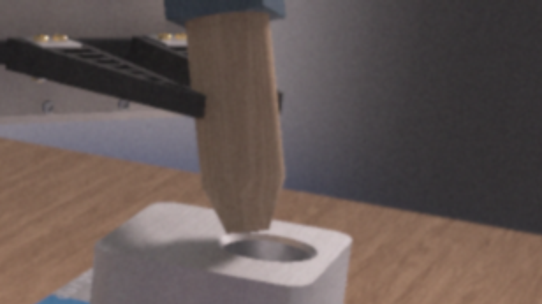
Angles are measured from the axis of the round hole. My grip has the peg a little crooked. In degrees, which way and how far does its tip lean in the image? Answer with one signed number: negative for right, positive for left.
-12.4°
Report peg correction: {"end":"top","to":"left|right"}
{"end":"top","to":"right"}
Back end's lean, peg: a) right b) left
b
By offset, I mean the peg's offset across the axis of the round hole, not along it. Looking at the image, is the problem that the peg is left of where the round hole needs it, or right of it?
It's left of it.
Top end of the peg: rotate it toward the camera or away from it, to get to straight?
Toward
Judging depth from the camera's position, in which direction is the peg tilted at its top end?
Away from the camera's position
